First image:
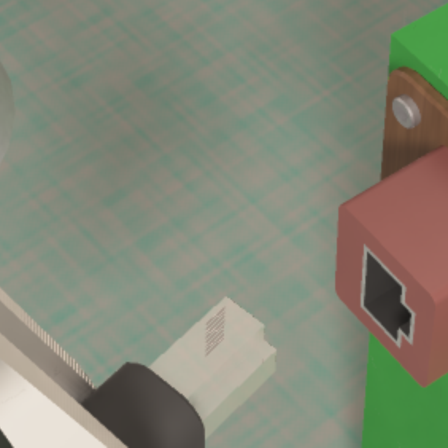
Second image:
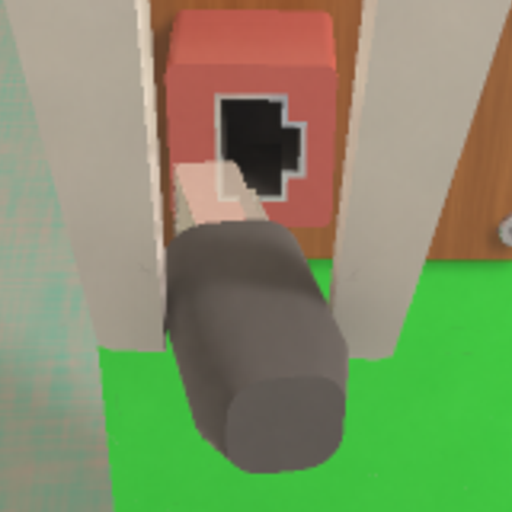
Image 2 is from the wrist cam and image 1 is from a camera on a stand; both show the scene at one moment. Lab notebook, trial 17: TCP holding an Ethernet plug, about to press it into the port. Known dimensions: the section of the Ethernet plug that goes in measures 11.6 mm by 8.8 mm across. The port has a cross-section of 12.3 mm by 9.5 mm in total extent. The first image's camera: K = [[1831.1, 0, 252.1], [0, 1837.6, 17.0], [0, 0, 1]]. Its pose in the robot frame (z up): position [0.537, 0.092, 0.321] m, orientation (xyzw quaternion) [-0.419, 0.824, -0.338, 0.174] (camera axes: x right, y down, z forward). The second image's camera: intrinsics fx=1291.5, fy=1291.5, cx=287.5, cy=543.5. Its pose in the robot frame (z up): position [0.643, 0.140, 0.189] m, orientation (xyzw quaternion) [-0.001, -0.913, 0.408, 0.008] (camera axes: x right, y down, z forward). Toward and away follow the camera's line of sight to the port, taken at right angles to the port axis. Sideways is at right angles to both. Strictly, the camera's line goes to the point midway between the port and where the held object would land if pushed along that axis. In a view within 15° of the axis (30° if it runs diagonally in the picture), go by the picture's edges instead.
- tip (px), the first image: (245, 335)
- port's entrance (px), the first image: (382, 296)
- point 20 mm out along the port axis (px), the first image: (262, 371)
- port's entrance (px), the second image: (251, 149)
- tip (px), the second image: (203, 211)
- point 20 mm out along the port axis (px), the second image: (249, 229)
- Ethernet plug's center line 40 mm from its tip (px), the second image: (285, 424)
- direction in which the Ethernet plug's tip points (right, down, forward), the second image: [-0.22, -0.65, 0.73]
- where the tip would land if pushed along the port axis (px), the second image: (210, 136)
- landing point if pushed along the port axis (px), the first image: (360, 265)
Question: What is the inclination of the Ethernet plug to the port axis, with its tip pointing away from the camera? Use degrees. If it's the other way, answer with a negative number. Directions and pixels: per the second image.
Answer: 1
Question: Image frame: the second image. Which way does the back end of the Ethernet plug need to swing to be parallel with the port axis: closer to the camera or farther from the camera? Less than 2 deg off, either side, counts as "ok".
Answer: ok
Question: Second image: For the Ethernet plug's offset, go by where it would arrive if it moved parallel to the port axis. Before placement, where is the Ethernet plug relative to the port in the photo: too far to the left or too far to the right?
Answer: It's too far to the left.
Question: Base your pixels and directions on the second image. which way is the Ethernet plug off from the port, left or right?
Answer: left
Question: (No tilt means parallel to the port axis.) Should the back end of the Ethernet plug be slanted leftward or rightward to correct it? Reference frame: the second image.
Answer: It should be slanted leftward.
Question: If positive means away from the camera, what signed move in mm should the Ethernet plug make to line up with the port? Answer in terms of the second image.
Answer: +1.2 mm
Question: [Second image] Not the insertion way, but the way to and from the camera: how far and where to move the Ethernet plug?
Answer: 1.2 mm farther from the camera
